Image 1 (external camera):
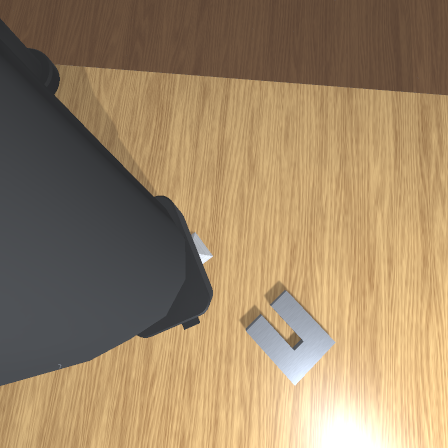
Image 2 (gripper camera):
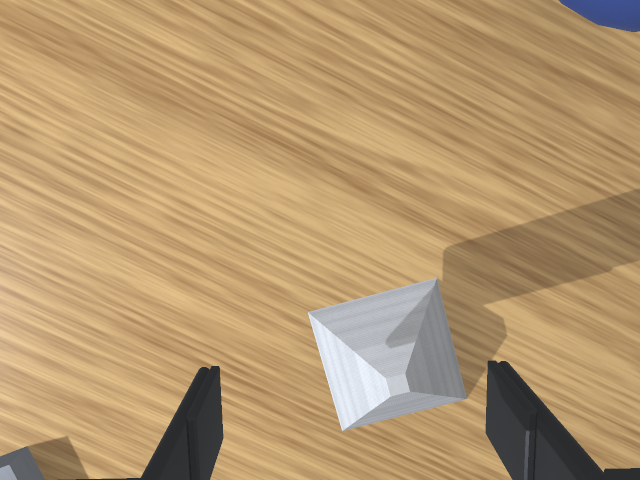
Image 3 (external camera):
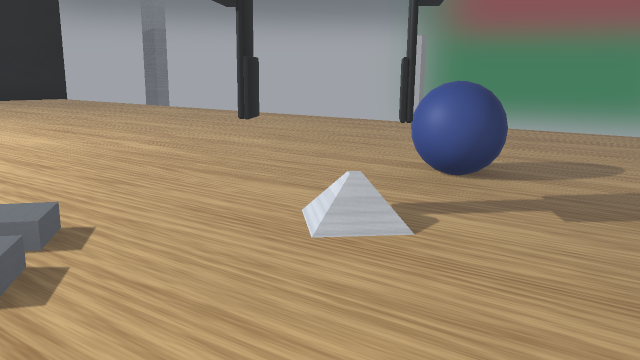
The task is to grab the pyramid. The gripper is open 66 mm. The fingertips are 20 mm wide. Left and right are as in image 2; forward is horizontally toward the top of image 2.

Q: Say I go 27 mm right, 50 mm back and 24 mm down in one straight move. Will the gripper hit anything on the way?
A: No
